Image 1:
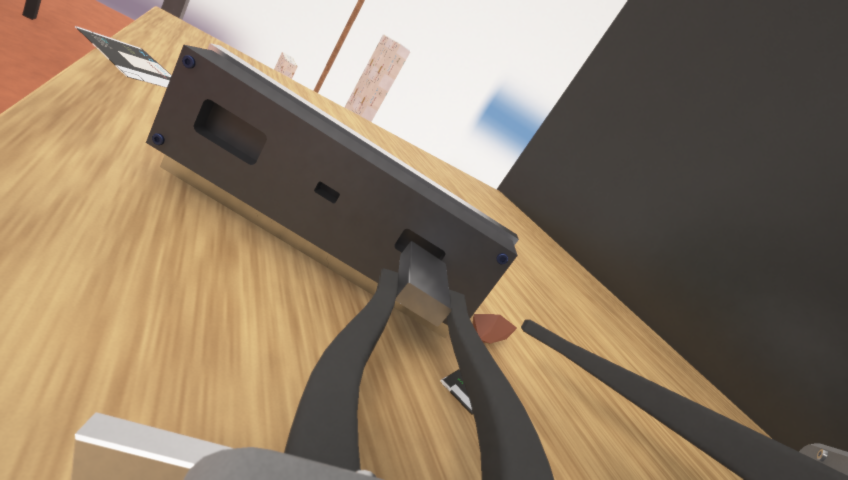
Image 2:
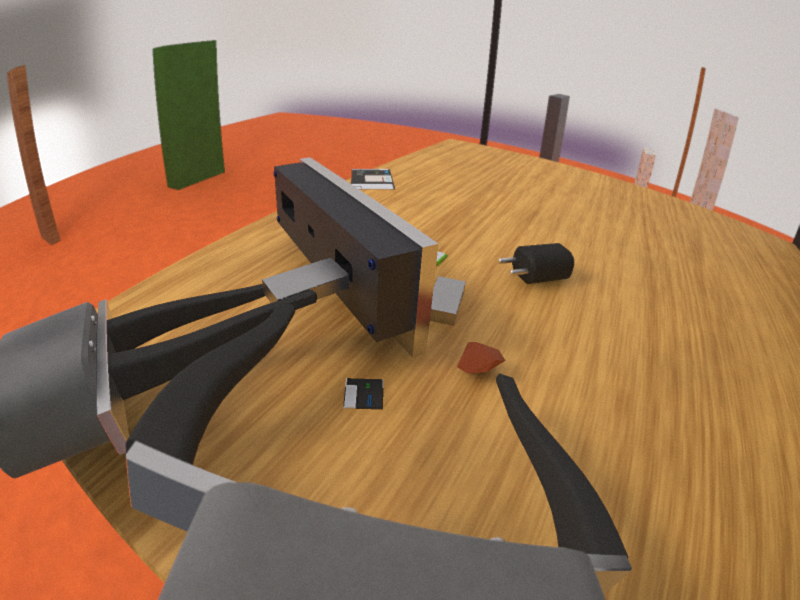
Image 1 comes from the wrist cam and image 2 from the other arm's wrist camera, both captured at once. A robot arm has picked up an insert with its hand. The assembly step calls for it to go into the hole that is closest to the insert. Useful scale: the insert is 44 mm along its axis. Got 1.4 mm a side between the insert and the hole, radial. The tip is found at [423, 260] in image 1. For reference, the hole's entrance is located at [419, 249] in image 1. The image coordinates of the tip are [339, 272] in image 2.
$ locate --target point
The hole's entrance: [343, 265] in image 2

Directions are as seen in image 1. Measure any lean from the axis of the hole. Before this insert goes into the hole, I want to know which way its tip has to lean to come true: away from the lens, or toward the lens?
Away from the lens
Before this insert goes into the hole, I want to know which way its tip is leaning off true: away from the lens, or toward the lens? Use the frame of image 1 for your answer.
Toward the lens
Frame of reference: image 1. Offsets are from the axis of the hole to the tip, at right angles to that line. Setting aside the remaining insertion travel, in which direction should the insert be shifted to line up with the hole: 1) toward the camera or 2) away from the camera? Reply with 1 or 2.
1
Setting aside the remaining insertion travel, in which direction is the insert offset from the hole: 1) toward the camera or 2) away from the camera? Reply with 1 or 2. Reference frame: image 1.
2
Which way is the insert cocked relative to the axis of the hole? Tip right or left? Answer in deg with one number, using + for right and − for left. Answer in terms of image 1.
-6
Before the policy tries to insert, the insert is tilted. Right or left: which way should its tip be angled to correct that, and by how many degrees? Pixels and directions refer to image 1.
Right, 6 degrees
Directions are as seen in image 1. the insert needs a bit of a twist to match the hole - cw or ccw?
ccw
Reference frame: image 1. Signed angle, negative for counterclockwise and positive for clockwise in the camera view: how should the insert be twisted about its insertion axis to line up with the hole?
-4°
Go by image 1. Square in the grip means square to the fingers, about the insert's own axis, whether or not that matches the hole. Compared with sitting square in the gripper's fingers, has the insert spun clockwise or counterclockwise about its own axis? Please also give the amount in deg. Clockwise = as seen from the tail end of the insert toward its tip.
clockwise, 16°
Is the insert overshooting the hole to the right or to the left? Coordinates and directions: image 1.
right
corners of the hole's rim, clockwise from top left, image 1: [405, 226], [447, 252], [433, 272], [392, 247]
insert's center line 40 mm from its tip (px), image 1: [423, 300]
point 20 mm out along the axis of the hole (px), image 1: [415, 264]
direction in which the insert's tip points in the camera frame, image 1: [0.00, -0.36, 0.93]
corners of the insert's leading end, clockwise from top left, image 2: [330, 257], [349, 274], [348, 289], [330, 270]
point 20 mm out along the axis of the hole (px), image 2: [311, 272]
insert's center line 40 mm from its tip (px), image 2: [276, 294]
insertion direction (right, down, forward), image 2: [0.85, -0.25, 0.45]
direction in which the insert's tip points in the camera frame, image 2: [0.79, -0.32, 0.52]
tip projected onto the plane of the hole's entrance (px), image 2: [346, 271]
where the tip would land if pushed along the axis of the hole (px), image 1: [424, 257]
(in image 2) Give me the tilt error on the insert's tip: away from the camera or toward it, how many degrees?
Away from the camera, 5°
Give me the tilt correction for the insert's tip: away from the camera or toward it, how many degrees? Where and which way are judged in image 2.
Toward the camera, 5°
